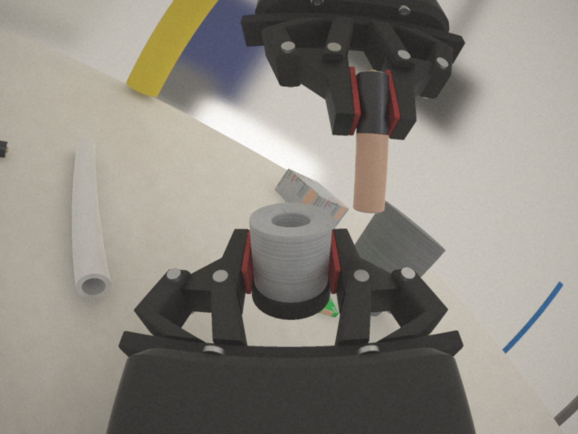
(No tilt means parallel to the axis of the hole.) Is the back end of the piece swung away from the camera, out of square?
Yes
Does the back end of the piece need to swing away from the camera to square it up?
No
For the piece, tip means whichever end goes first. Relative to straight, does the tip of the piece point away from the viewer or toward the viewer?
toward
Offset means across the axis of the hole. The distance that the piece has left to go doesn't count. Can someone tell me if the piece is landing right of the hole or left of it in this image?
It's landing right of it.
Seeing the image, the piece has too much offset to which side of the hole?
The right
